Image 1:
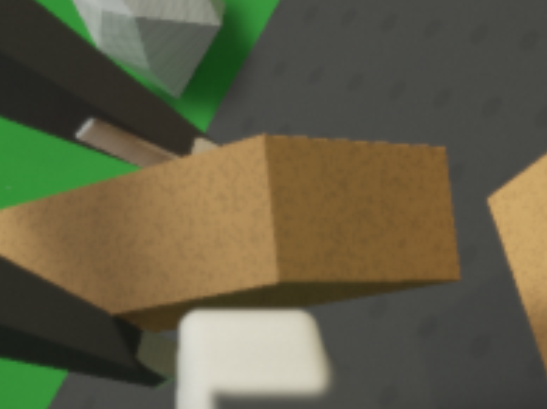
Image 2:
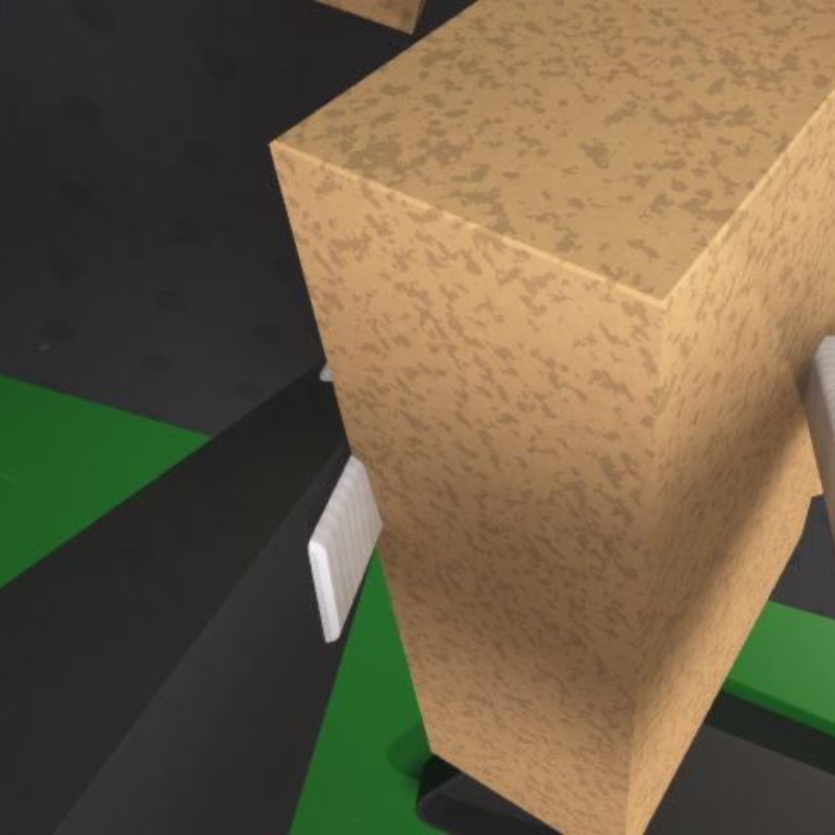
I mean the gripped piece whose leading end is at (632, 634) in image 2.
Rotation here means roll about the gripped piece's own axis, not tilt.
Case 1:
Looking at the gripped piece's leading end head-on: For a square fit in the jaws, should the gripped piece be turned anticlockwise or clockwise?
clockwise
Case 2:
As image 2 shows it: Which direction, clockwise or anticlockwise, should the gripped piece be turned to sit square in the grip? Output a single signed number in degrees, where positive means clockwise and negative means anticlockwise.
-28
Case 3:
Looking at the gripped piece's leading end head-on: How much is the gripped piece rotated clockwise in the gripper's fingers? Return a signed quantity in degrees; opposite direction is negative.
-28
